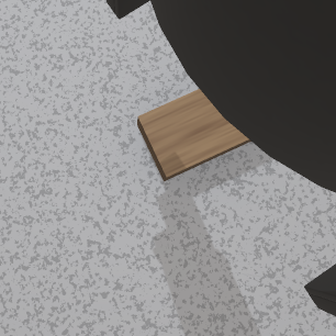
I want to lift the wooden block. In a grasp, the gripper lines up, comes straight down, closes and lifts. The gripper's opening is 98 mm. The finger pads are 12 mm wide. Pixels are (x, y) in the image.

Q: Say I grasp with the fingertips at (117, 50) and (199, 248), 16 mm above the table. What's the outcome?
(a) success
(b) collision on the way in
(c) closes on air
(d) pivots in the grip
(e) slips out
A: a
